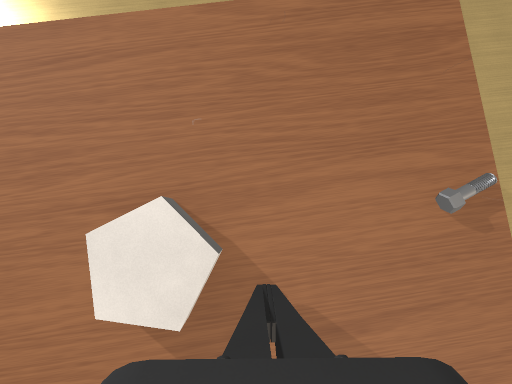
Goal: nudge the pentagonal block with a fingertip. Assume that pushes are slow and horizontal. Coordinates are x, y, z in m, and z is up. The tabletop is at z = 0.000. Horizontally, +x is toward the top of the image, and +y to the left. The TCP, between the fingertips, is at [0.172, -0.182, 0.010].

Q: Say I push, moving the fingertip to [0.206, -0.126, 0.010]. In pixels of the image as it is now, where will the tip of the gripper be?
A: [167, 232]

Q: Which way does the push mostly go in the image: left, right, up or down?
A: left

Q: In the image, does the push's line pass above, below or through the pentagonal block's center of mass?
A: Above it

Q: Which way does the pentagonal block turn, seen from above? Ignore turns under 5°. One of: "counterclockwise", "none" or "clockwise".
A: counterclockwise
